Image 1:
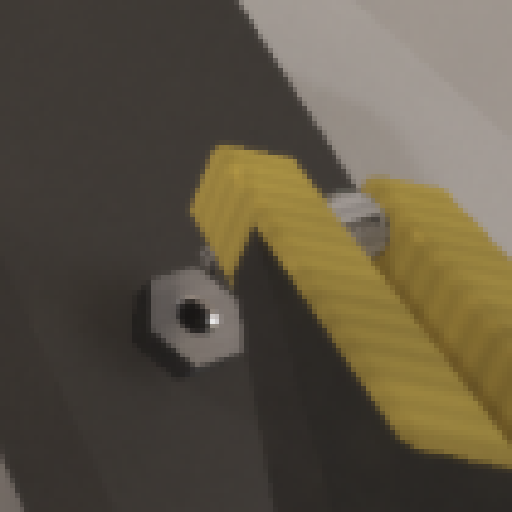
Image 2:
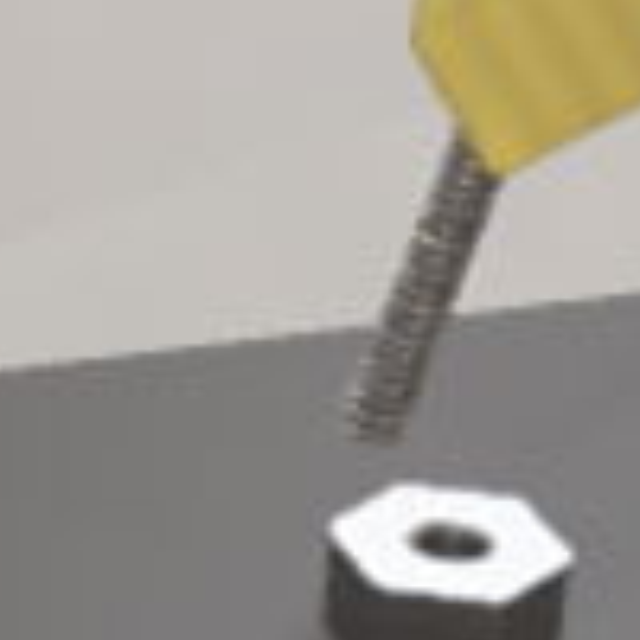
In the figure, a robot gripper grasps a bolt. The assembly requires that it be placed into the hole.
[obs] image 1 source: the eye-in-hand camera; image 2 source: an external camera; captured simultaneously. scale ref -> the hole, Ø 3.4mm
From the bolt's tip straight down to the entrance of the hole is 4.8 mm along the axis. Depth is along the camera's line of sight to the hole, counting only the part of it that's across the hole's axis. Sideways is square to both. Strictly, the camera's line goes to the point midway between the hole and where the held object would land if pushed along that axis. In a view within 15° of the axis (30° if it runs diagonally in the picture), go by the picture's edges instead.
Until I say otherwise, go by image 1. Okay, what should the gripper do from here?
Tilt the bolt's rear end 10° up in the image and 10° farther from the camera, pivoting on its tip. Shift the bolt 2.9 mm down in the image and 2.7 mm closer to the camera. Then slide it straight in.
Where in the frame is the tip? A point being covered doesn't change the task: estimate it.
[214, 261]
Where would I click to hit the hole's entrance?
[195, 315]
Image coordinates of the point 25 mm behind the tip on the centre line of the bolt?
[352, 226]
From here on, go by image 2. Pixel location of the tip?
[368, 433]
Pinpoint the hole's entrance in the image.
[450, 542]
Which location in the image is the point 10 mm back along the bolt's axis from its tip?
[447, 234]
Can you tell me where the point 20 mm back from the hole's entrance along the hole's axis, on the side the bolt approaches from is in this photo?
[495, 118]
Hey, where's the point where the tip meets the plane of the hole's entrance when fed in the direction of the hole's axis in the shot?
[358, 533]
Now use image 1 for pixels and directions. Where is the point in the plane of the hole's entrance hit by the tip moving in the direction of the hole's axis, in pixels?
[193, 277]
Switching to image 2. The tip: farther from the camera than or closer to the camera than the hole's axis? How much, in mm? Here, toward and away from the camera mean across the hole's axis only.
0.0 mm
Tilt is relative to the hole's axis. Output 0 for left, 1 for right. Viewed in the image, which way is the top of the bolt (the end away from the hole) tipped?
1
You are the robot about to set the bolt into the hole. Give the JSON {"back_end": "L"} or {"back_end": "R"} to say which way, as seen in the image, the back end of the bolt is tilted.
{"back_end": "R"}
